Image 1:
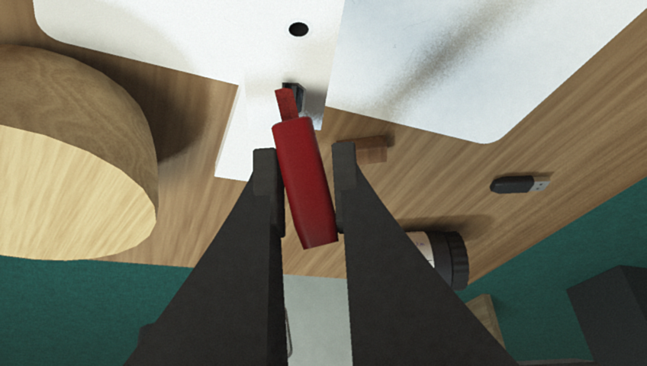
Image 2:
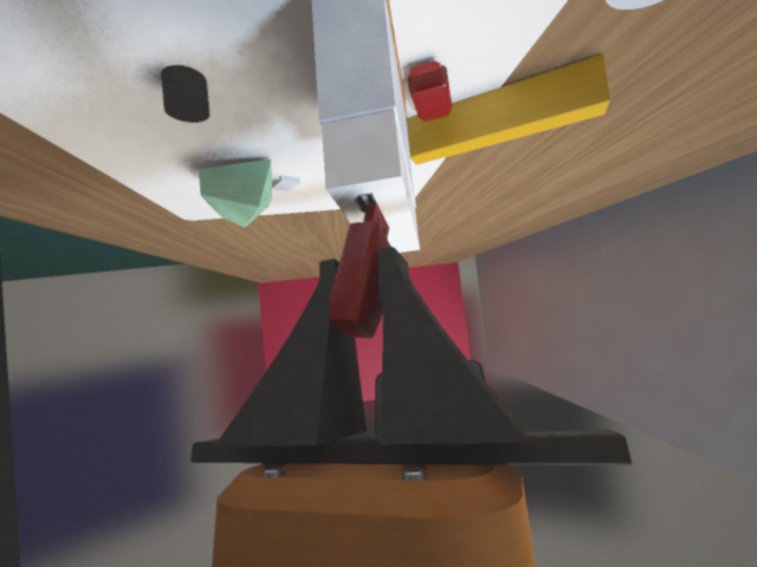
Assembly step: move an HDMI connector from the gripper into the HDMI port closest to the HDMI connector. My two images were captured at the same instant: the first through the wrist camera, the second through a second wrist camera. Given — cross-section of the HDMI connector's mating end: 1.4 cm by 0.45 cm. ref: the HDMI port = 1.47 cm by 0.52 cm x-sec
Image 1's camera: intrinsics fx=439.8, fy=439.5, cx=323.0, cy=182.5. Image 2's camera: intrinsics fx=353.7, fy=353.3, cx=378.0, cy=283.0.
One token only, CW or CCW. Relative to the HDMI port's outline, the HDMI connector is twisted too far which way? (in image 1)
CCW

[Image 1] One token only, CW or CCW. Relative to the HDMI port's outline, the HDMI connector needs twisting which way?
CW

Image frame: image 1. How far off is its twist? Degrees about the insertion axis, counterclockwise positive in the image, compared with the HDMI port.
+10

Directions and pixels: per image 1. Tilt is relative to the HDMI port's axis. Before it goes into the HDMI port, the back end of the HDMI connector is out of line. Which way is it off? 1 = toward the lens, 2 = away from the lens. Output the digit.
2

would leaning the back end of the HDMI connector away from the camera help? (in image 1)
no

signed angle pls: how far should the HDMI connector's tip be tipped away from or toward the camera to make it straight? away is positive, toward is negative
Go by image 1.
+17°

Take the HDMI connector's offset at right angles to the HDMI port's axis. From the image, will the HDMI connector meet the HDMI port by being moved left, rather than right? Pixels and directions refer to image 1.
No

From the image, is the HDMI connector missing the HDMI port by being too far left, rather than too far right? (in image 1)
Yes

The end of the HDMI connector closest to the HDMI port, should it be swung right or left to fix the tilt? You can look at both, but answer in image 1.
It should be swung right.

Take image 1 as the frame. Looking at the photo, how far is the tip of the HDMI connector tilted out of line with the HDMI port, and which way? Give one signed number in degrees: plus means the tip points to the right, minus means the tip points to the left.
-12°

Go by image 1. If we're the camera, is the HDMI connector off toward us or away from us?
toward us
